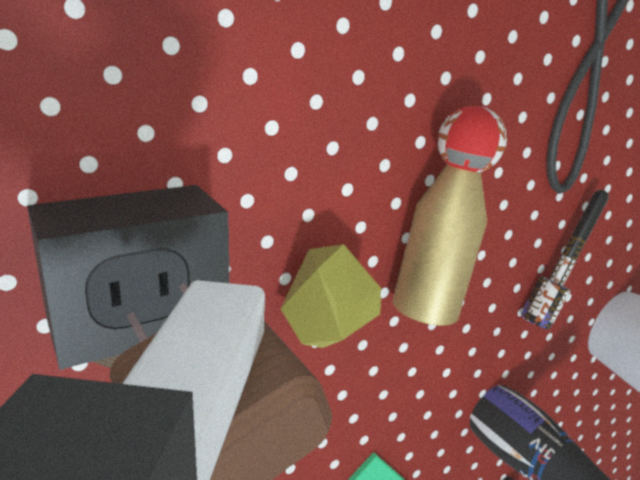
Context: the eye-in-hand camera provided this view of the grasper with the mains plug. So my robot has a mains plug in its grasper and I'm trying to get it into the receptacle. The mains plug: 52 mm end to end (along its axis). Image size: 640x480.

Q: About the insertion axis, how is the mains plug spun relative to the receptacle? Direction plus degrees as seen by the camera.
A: CCW 20°
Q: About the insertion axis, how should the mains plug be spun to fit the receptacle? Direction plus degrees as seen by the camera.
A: CW 20°
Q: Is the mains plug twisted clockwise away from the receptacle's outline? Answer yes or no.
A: No
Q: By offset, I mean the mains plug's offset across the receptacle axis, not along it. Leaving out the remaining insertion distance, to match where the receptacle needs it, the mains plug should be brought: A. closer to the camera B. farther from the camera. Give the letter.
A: B
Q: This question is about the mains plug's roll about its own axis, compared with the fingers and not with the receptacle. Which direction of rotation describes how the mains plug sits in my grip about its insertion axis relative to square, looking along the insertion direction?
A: Counterclockwise
